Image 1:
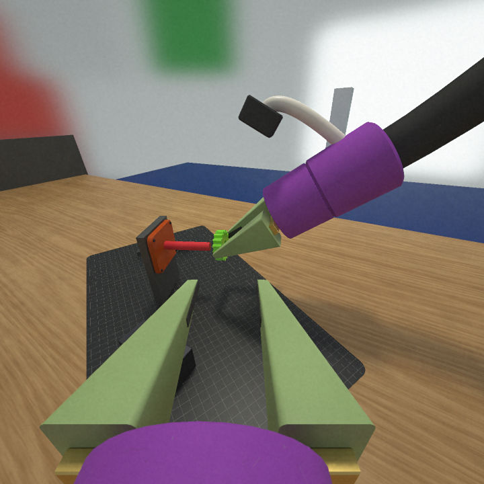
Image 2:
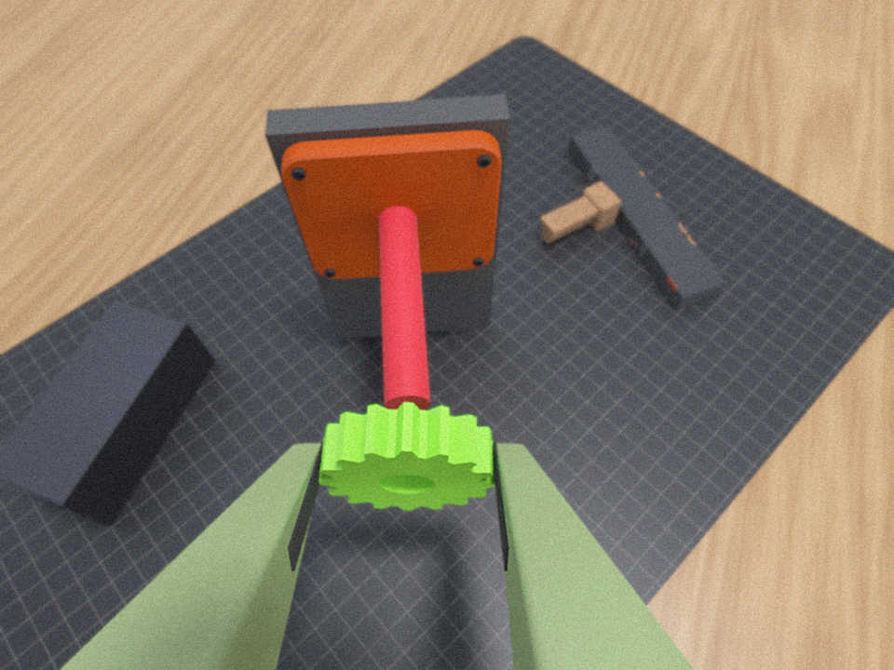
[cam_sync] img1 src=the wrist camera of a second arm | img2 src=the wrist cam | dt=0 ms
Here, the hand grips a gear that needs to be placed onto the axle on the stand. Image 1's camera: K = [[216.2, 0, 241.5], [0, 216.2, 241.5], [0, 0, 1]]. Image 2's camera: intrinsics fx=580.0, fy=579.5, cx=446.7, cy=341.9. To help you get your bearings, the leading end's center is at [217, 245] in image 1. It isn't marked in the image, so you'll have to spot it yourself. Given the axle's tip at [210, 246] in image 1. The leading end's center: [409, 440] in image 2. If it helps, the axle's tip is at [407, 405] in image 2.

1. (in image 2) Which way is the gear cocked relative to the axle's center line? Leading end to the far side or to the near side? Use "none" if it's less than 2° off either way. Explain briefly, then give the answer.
If it were straight, the gear would be seen about 70° from end-on
It's seen about 67° from end-on
Its tail end leans 70 - 67 = 3° to the near side, so its leading end points to the far side
Answer: far side
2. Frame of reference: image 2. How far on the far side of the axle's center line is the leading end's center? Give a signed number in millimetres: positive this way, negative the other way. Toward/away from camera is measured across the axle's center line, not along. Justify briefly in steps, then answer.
Image 2: leading end at [409, 440], axle at [407, 405]
Image 1: leading end at [217, 245], axle at [210, 246]
Let g be the gap along the axis, d the offset away from image 2's camera, and s the offset to the right in image 2
s ≈ -0.1 mm
In image 2 it looks 9.1 mm out along the axis: 0.92 g + 0.4 d = 9.1
In image 1 it looks -2.4 mm across the axis (down is positive): 0.88 d - 0.48 s = -2.4
Solving: g = 11.1 mm, d = -2.8 mm
Answer: -2.8
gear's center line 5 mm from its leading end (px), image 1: [220, 245]
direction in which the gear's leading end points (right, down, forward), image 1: [-0.98, -0.02, 0.20]
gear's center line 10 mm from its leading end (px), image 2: [407, 478]
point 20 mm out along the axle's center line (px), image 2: [411, 477]
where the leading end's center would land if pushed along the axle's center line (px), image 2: [407, 400]
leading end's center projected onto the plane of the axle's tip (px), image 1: [209, 244]
